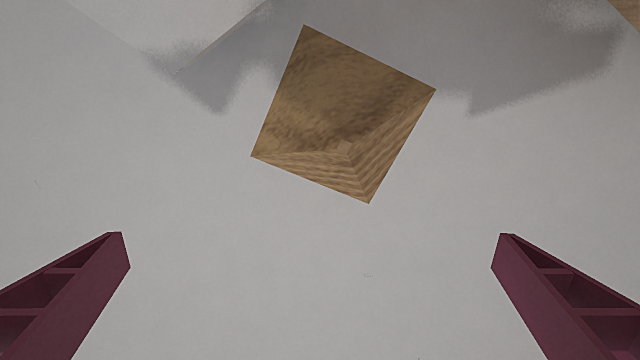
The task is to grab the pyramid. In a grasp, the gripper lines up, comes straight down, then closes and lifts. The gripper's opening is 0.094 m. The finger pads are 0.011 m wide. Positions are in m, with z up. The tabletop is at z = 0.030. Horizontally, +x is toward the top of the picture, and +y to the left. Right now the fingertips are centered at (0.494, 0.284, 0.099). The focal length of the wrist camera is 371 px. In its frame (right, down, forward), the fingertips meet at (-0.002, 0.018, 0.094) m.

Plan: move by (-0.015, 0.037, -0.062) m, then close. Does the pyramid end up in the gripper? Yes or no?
No

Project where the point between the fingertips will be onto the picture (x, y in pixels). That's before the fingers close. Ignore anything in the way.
(225, 189)

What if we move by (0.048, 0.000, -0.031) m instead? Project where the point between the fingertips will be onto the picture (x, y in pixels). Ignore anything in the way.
(311, 37)

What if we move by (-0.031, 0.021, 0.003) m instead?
(239, 347)

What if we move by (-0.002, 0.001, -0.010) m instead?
(309, 234)
